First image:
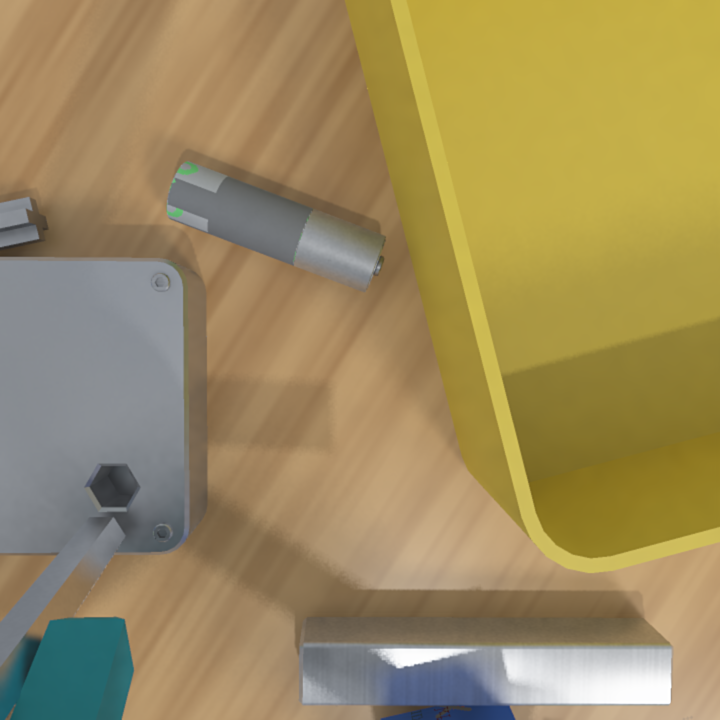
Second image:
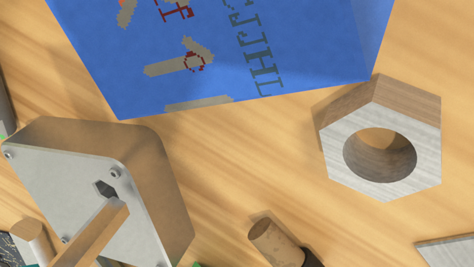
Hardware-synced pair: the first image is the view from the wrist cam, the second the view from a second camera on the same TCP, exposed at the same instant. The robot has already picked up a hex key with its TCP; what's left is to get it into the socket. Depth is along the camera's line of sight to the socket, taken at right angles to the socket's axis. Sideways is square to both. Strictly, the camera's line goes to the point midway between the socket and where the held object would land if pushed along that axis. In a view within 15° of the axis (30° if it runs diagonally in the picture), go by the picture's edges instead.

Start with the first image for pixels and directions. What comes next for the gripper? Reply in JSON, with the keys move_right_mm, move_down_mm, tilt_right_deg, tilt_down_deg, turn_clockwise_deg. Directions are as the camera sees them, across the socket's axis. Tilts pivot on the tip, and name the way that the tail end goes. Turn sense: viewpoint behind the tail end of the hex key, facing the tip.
{"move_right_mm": 0.6, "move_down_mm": -9.2, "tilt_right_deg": -4, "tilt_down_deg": -6, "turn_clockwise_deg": -1}
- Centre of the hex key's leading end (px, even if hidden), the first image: (102, 534)
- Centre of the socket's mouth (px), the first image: (112, 487)
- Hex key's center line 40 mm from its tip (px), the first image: (22, 643)
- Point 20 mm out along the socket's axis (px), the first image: (74, 512)
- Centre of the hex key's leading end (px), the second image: (118, 206)
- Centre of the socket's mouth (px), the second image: (105, 192)
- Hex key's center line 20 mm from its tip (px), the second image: (81, 251)
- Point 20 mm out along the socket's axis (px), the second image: (65, 234)
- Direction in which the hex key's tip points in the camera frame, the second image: [0.31, -0.53, 0.79]
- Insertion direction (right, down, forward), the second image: [0.40, -0.58, 0.71]
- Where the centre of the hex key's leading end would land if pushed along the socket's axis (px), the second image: (126, 197)
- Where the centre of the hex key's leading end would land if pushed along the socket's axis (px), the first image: (110, 528)

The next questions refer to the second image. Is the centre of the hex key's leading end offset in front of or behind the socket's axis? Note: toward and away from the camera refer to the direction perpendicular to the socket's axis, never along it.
In front

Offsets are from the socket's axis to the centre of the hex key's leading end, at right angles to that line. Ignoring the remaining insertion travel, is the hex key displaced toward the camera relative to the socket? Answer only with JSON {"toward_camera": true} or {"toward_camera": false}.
{"toward_camera": true}
